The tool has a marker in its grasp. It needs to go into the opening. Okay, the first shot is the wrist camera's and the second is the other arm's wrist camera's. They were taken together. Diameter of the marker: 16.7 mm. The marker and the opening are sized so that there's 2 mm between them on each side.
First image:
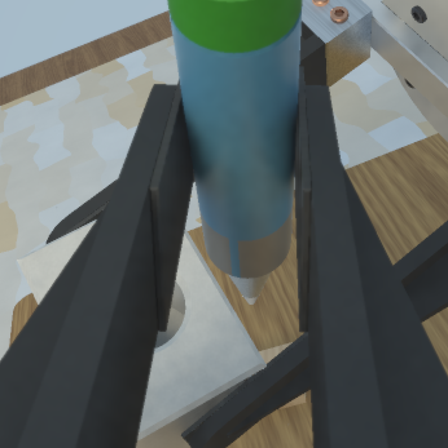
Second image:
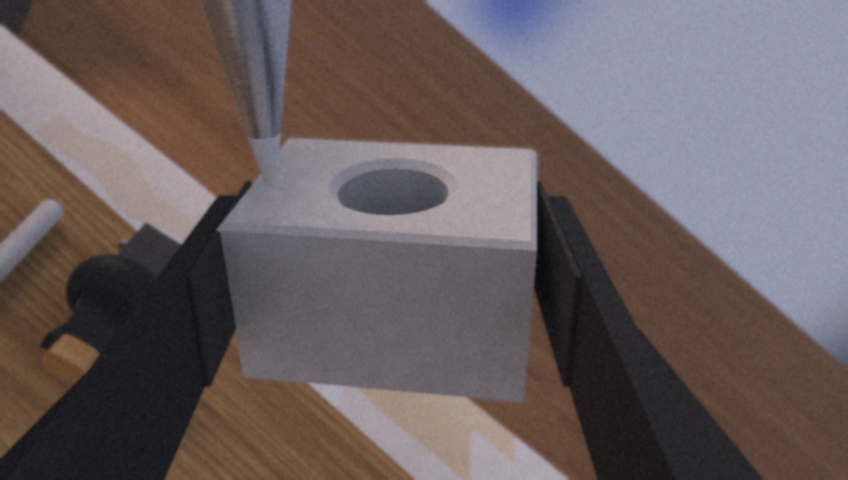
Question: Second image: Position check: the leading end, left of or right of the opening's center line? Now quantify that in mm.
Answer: left, 21 mm
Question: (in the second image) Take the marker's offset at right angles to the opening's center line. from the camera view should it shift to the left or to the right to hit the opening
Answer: to the right
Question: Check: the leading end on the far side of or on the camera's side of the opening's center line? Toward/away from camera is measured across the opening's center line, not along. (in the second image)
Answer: camera's side
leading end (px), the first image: (251, 301)
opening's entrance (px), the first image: (140, 306)
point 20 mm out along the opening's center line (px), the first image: (129, 274)
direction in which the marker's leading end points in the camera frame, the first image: [-0.01, 0.51, 0.86]
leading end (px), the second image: (270, 183)
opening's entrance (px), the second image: (392, 184)
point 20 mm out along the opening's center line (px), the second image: (389, 79)
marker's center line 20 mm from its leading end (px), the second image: (253, 56)
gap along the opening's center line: 10 mm
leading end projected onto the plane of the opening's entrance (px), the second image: (277, 237)
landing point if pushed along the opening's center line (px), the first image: (252, 315)
